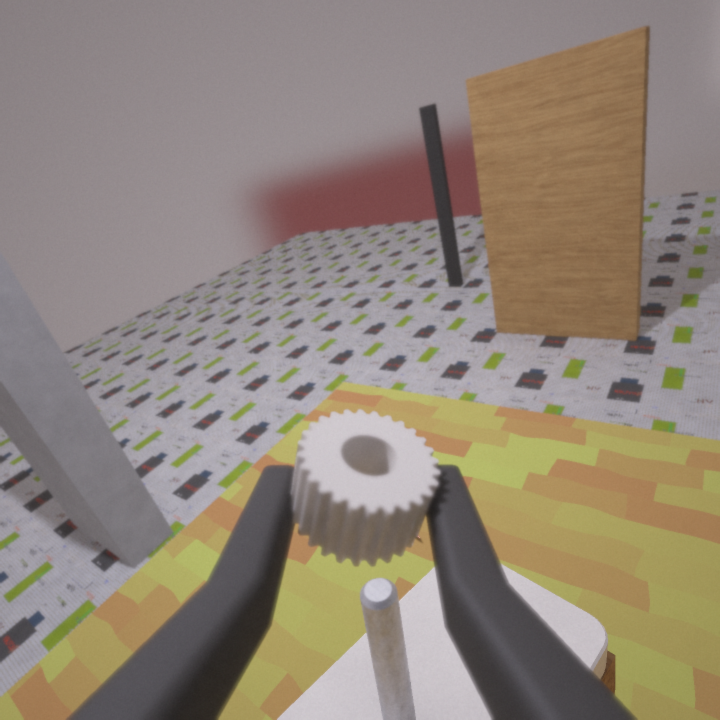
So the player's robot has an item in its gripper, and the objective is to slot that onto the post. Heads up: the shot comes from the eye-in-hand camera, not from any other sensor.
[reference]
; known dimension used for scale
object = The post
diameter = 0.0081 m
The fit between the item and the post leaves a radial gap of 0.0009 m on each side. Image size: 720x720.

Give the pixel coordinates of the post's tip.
[377, 589]
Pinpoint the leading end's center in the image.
[355, 506]
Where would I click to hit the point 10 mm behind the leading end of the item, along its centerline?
[366, 466]
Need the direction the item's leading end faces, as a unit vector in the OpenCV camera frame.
[-0.19, 0.84, 0.51]
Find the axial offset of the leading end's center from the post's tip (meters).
0.025
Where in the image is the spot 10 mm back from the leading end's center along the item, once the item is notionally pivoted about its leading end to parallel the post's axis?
[347, 460]
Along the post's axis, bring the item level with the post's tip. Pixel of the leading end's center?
[373, 607]
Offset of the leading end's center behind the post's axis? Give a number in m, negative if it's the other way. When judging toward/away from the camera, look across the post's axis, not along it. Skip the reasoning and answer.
-0.004
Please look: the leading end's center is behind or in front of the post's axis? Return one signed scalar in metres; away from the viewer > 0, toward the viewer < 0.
-0.004
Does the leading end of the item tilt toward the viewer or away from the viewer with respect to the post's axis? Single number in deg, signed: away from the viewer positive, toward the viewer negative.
12
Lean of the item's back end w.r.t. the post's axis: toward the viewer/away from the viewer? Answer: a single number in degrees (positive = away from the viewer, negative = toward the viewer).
-12
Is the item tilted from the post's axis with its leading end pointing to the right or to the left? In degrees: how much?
17° left
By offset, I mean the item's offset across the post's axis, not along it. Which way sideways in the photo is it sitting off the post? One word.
left
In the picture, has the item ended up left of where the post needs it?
Yes
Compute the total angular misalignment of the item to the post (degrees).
21
